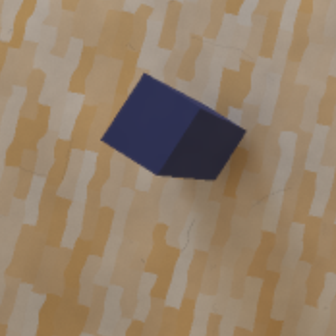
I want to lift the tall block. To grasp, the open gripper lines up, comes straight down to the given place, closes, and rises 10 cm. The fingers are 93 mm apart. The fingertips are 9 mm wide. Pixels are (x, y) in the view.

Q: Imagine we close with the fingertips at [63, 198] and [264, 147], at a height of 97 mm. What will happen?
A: A finger catches its edge, and pushes it aside.
